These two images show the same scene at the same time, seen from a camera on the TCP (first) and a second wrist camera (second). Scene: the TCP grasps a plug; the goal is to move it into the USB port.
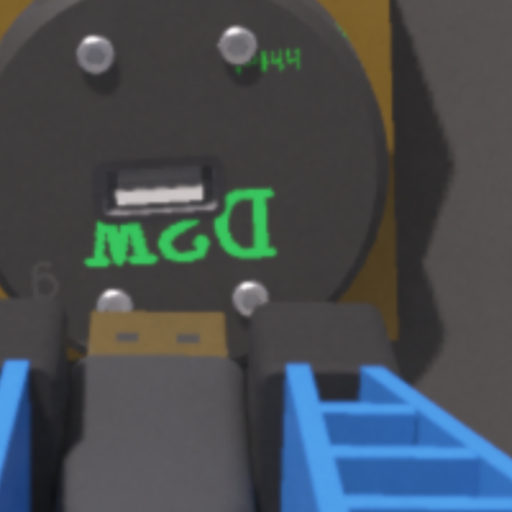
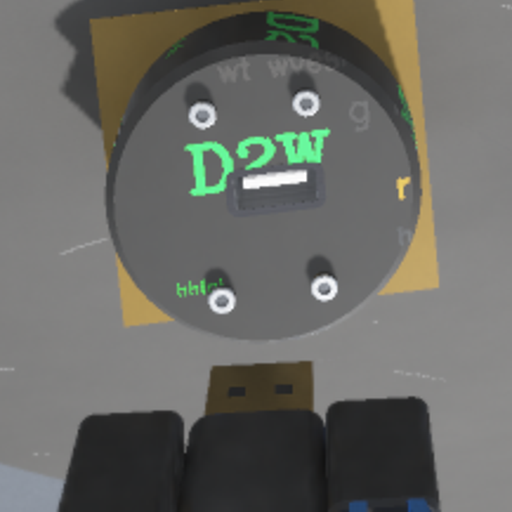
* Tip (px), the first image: (157, 333)
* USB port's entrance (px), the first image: (159, 190)
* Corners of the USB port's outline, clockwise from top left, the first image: (101, 171), (214, 165), (216, 209), (104, 215)
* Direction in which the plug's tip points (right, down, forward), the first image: [0.00, -0.40, 0.92]
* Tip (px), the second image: (262, 381)
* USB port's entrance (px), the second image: (275, 189)
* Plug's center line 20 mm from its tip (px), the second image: (254, 494)
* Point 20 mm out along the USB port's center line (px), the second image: (270, 265)
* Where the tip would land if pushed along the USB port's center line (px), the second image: (274, 184)
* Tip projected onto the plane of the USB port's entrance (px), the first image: (159, 196)
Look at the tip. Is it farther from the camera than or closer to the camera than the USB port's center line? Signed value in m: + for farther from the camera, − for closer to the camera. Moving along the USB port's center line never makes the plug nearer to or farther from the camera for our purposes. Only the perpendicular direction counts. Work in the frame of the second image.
-0.0007
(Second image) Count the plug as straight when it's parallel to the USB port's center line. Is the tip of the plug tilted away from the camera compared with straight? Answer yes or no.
yes
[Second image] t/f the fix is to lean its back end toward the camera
false
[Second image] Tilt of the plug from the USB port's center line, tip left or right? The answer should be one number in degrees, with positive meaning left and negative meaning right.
0
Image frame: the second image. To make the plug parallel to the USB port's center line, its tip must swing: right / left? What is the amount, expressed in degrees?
0°
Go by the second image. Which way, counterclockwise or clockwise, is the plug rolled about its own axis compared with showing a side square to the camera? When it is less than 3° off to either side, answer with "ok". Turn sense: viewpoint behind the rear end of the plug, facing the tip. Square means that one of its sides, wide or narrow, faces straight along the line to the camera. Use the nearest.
Counterclockwise
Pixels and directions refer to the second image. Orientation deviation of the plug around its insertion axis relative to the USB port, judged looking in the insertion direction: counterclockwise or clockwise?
clockwise
